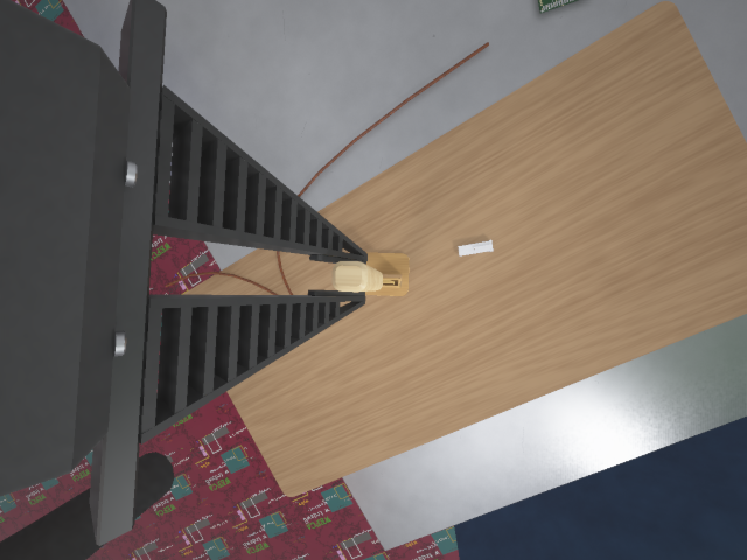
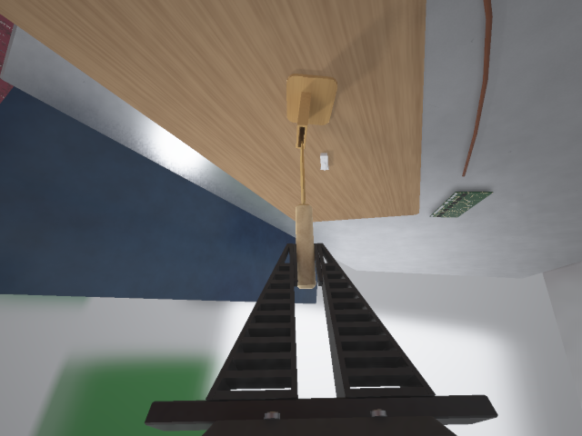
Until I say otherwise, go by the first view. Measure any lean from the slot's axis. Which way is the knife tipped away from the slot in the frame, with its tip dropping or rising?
dropping
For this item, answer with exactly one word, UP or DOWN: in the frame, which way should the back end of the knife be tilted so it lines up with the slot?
DOWN
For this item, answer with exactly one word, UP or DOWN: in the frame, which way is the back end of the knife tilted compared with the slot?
UP
